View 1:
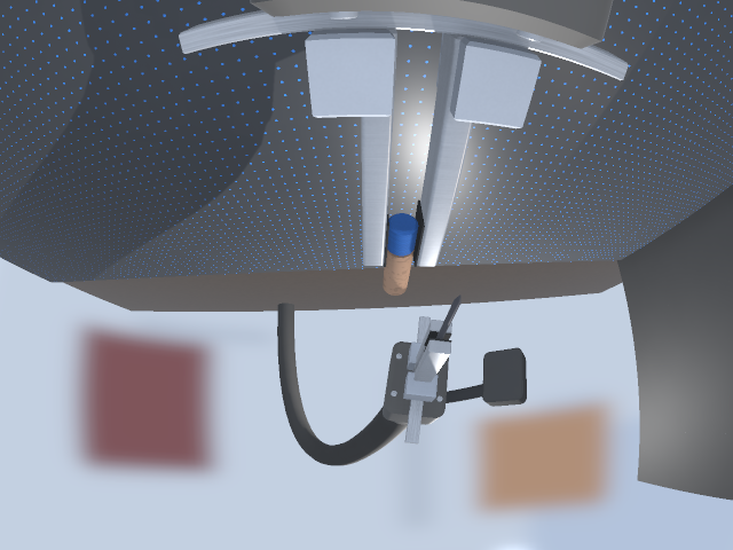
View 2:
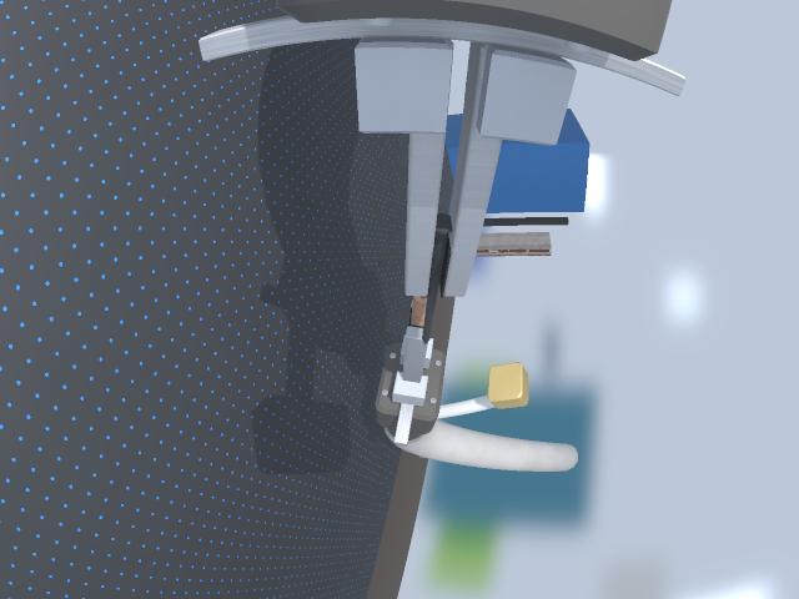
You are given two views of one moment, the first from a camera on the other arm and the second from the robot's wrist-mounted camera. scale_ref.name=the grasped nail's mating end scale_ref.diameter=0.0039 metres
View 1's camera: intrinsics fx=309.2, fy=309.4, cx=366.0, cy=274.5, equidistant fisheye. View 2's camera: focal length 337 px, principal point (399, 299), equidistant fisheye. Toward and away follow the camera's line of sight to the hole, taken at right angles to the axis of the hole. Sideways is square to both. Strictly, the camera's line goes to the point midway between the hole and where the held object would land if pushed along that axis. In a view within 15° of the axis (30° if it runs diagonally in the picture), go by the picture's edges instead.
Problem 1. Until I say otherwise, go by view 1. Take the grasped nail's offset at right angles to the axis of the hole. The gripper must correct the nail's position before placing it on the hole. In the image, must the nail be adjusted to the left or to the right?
To the left
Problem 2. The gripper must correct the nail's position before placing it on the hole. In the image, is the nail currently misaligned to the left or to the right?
To the right
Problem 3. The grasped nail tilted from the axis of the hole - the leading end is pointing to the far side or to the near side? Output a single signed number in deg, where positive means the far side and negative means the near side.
-0.6
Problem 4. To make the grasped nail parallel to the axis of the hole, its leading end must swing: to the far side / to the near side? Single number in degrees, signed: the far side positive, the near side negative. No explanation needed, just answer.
0.6
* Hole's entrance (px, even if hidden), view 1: (394, 285)
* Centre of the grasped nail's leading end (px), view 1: (460, 295)
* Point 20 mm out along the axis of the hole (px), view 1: (391, 306)
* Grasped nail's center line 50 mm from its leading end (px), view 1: (439, 338)
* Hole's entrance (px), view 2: (423, 294)
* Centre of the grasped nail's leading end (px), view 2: (425, 344)
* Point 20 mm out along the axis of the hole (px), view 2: (426, 269)
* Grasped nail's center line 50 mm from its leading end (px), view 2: (435, 276)
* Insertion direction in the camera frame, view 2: [-0.02, 0.60, 0.80]
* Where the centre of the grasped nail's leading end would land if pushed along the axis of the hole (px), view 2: (424, 345)
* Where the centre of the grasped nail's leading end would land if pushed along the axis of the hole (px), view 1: (461, 293)
